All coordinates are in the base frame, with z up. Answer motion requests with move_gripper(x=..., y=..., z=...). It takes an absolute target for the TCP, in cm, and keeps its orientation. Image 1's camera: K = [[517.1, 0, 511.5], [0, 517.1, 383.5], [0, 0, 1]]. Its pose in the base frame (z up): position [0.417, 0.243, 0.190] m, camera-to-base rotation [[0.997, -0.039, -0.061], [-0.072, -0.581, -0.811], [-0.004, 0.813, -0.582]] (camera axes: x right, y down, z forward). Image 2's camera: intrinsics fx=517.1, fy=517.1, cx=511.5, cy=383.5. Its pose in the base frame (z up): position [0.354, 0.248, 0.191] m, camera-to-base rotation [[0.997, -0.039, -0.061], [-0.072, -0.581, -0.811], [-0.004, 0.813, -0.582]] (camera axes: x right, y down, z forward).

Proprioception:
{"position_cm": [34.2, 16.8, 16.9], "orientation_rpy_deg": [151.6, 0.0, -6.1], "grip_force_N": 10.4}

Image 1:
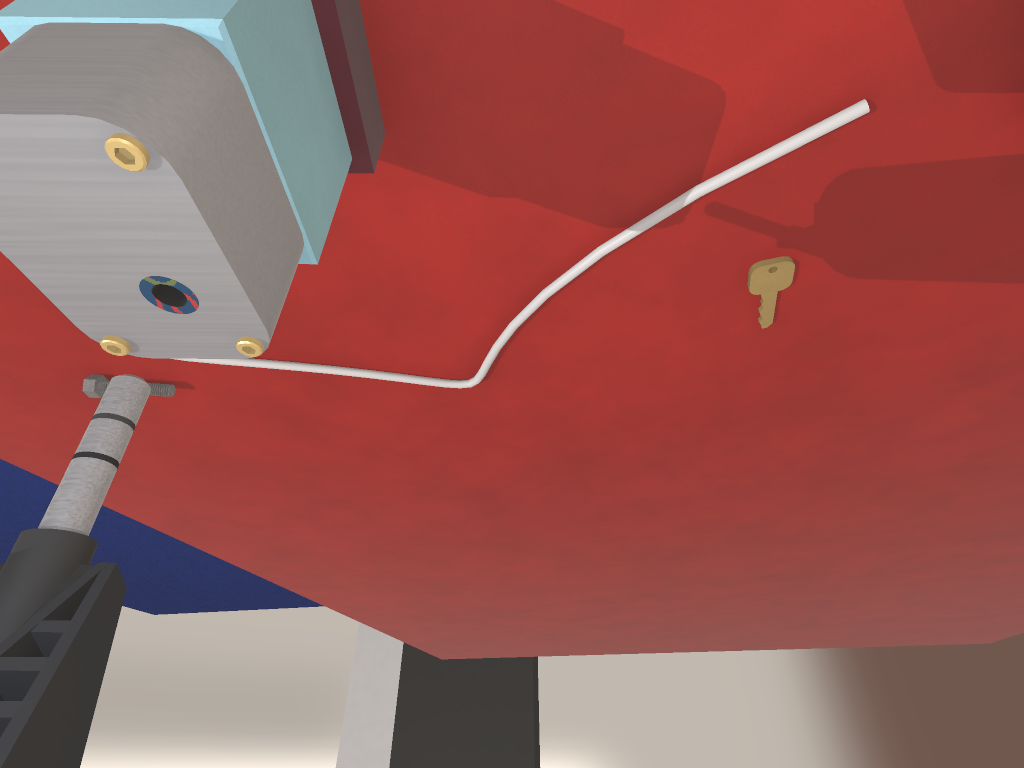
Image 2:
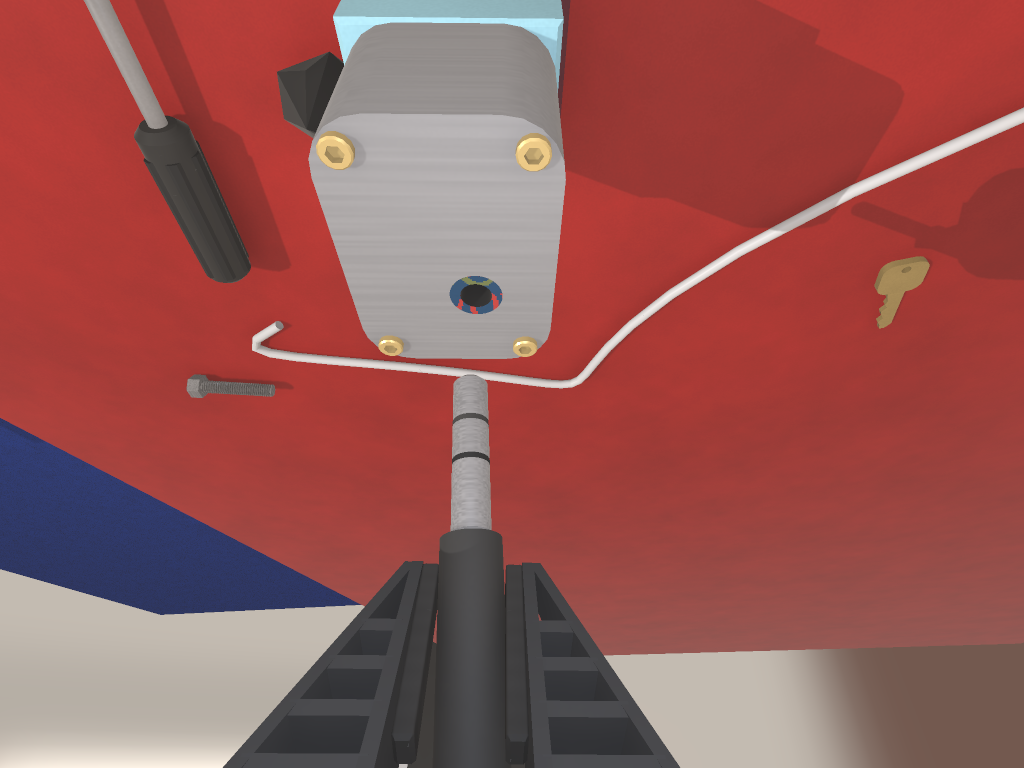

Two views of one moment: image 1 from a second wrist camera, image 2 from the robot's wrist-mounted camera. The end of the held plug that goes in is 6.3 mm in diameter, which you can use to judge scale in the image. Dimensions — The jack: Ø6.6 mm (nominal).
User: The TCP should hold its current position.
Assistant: move_gripper(x=34.2, y=16.8, z=16.9)

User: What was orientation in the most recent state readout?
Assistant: [151.6, 0.0, -6.1]

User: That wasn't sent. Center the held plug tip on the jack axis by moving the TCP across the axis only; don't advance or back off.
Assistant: move_gripper(x=34.2, y=17.0, z=16.9)
